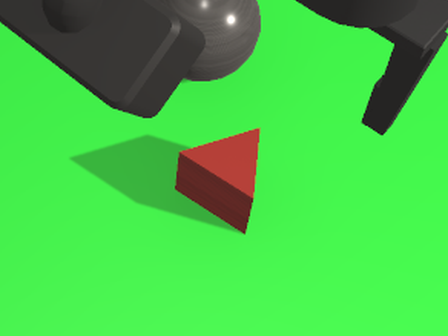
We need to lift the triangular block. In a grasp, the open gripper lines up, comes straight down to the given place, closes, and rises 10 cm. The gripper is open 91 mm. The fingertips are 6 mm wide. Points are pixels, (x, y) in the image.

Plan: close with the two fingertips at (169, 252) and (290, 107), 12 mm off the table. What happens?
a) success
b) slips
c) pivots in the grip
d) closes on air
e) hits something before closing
a
